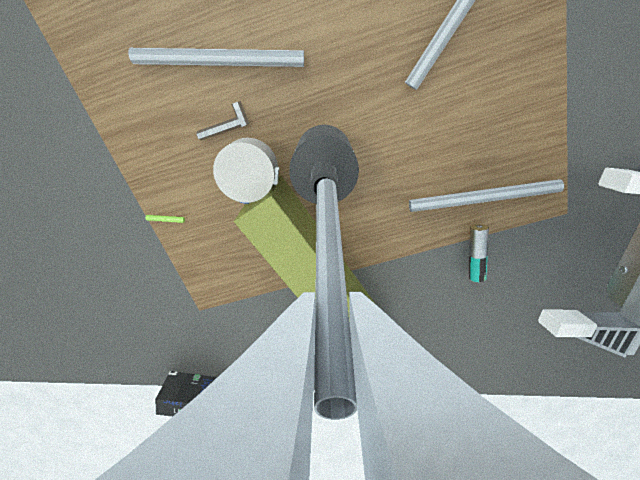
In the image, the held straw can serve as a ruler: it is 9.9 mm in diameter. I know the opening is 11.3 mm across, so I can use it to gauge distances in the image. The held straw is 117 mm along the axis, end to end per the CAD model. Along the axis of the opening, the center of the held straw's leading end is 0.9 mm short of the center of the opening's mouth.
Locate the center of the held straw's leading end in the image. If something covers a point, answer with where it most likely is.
[326, 187]
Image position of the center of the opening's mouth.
[324, 187]
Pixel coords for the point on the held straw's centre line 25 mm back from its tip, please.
[327, 211]
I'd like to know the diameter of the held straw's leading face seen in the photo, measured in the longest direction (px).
19
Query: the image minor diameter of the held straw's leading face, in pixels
17
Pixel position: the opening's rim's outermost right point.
[334, 187]
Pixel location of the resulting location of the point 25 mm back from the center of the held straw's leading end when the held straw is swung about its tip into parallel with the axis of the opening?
[326, 203]
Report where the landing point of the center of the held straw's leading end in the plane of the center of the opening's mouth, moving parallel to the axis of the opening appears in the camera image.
[326, 187]
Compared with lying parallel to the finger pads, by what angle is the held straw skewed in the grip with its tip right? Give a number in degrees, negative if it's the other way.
-0.7
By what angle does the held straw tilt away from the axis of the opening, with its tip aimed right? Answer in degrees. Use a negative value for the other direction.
-0.4
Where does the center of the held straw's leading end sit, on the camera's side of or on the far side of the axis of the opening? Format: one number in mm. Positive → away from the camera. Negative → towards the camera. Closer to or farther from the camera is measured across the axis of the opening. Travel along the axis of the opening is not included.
-0.3
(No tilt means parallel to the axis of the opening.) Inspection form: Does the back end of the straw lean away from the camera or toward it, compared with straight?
The back end leans 9.1° away from the camera.
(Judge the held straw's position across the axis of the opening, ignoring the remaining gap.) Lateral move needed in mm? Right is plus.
-1.2 mm
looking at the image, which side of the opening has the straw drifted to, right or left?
right
